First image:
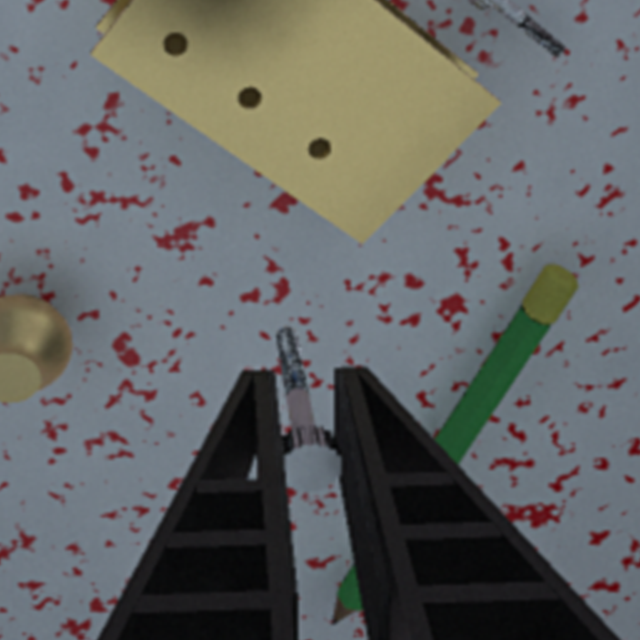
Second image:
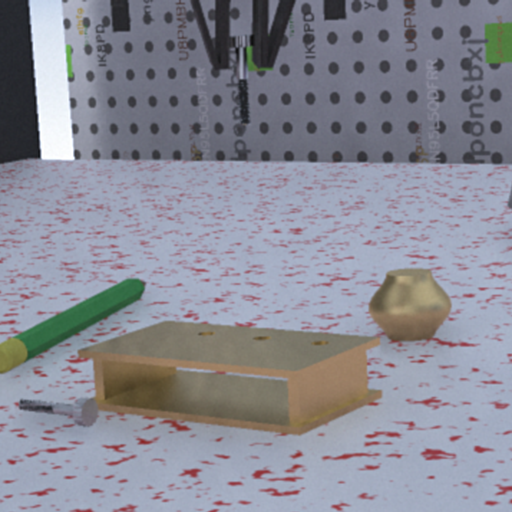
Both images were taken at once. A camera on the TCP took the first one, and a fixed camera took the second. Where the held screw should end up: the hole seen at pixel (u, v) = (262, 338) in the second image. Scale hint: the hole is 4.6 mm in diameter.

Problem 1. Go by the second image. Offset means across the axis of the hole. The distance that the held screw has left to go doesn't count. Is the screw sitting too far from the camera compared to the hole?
Yes
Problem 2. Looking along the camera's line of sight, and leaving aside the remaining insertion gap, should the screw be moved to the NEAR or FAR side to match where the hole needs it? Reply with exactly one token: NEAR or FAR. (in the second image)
NEAR
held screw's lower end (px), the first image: [286, 334]
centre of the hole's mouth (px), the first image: [249, 98]
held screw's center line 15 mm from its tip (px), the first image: [301, 418]
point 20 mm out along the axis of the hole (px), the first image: [260, 149]
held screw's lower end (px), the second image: [245, 124]
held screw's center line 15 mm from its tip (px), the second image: [241, 65]
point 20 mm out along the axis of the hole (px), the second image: [257, 261]
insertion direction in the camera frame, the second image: [0.08, 0.97, 0.22]
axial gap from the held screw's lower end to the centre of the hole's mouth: 54 mm
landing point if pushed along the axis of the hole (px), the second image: [256, 330]
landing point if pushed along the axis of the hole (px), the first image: [251, 146]
